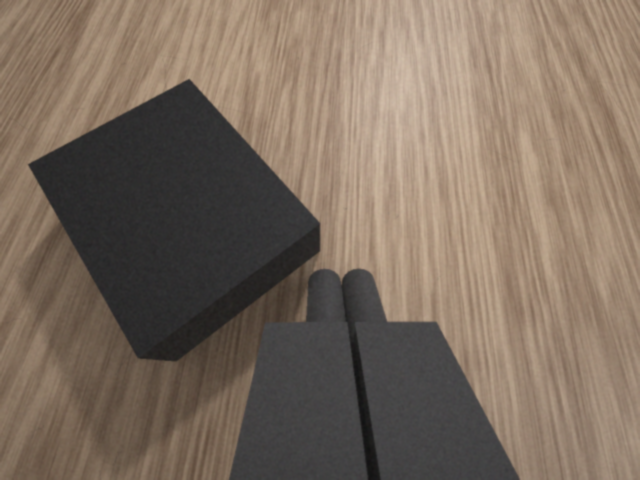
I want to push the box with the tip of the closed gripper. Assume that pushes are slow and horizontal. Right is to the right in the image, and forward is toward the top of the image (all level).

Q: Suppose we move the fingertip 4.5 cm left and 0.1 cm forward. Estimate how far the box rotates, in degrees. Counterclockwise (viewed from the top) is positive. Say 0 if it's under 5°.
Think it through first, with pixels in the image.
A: The push goes from (341, 288) to (232, 285).
In the image, it goes mostly left.
The center of mass is at (183, 210). Projected to the push's height, it's at (187, 215).
The push's line passes below the center of mass.
Pushing left, below the center of mass, turns it clockwise.
Answer: -16
